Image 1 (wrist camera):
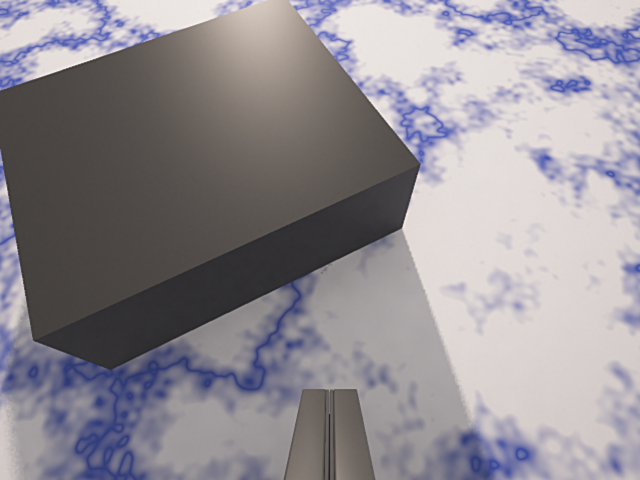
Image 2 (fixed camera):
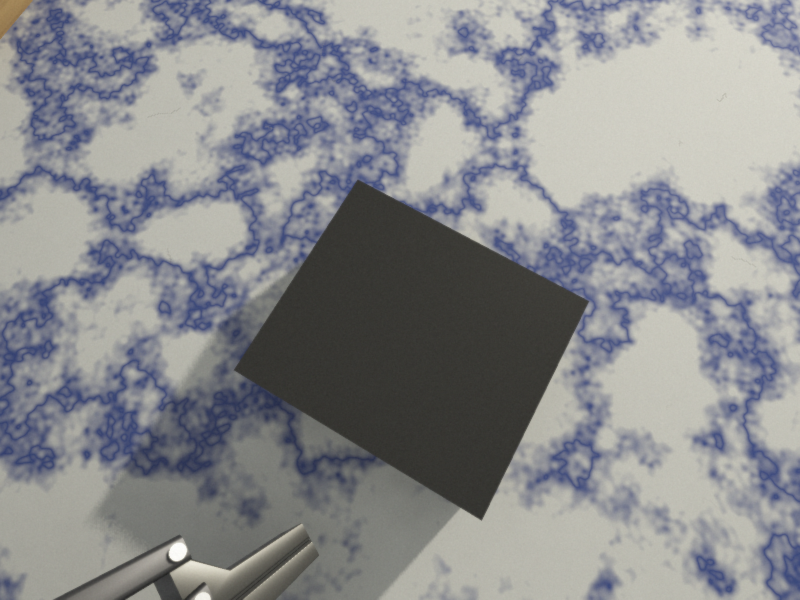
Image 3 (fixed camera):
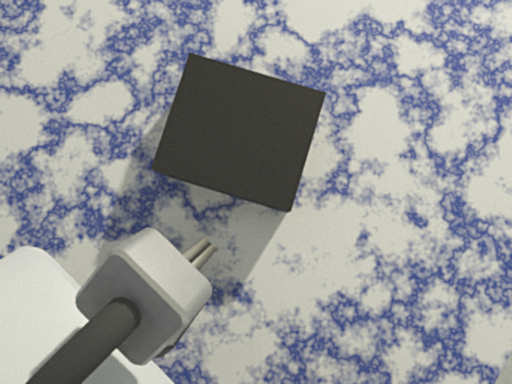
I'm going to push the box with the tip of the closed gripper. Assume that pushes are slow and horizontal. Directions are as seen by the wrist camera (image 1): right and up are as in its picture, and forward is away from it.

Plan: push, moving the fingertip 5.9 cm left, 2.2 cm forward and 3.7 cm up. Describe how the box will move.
It slides, and turns clockwise by about 25° (seen from above).

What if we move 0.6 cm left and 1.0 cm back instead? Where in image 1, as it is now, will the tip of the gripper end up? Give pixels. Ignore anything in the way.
[303, 445]

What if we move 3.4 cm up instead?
[330, 276]
